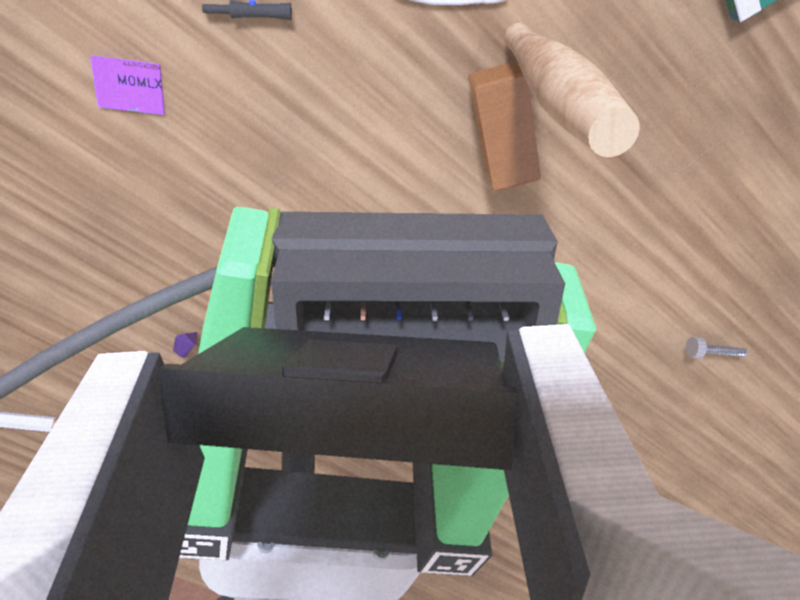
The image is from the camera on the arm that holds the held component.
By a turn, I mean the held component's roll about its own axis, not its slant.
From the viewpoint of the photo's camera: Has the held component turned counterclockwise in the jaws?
no

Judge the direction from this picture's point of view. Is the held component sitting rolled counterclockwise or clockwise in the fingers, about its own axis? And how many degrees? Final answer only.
clockwise, 6°

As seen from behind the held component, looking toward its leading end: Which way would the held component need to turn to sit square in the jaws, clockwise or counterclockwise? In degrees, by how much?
counterclockwise, 6°
